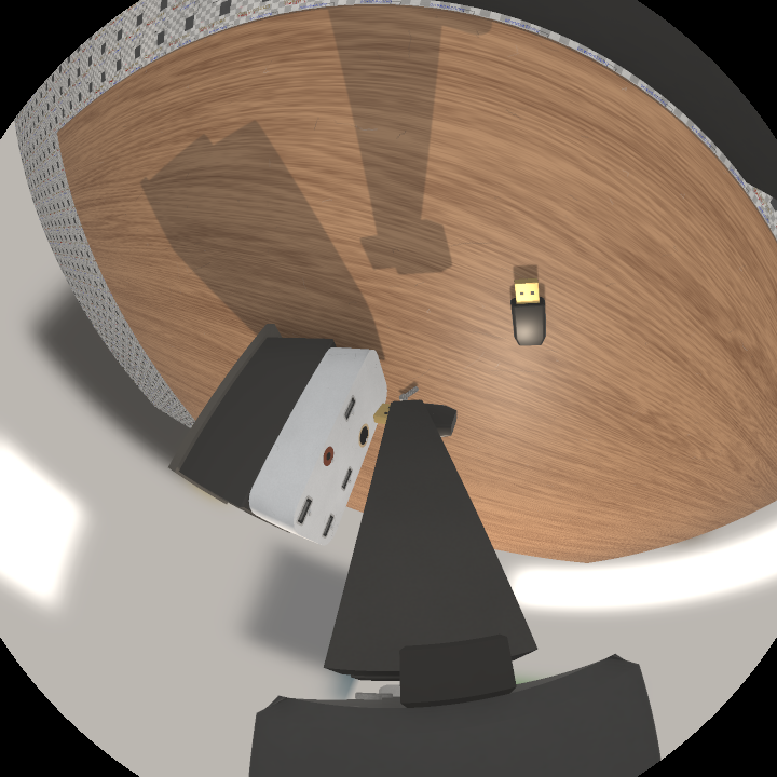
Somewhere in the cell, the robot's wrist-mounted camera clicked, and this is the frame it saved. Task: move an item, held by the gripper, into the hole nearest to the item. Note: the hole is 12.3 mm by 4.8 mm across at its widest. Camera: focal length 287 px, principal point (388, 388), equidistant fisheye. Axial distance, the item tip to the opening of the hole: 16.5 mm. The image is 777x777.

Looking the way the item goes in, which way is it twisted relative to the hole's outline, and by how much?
Clockwise, 21.6°

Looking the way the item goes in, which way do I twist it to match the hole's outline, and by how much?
Counterclockwise, 21.6°

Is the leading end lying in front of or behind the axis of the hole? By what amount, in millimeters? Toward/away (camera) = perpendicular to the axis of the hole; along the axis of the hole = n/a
0.0 mm

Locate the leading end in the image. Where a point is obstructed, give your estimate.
(378, 412)

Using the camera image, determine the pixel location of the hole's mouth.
(350, 408)

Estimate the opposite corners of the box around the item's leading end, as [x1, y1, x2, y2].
[372, 402, 383, 422]

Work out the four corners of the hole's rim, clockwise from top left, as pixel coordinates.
(352, 396), (355, 401), (347, 420), (344, 415)

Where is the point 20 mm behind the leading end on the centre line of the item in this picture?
(415, 417)

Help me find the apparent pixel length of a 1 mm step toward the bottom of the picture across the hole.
1.9

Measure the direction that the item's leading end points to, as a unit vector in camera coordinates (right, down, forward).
[-0.92, -0.09, 0.38]

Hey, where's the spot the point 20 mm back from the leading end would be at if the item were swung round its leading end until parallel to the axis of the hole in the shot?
(416, 418)

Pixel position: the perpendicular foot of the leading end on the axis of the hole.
(378, 412)

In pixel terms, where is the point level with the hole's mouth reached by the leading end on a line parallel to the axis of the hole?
(350, 408)
